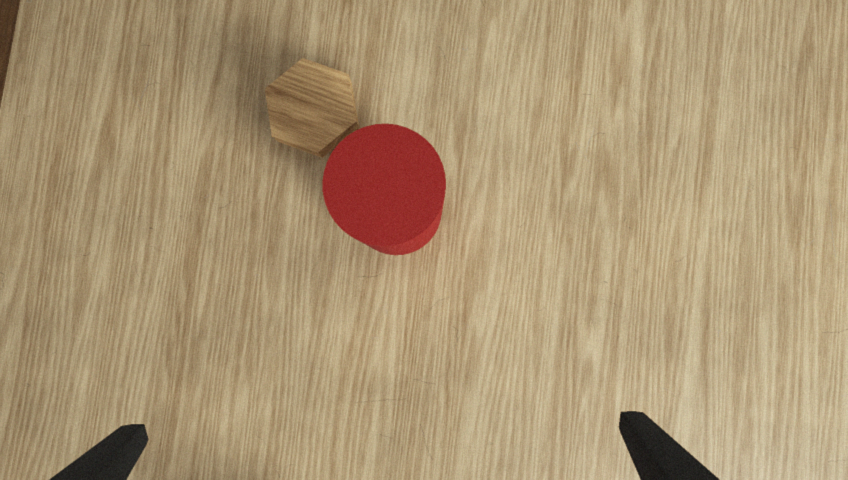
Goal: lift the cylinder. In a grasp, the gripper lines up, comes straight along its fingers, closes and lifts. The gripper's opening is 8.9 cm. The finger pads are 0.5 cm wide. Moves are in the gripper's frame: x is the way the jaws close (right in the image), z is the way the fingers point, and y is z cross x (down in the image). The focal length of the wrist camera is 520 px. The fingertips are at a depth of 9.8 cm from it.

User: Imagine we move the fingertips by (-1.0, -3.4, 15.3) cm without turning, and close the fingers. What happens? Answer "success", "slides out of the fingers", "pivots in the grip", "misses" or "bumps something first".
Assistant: slides out of the fingers
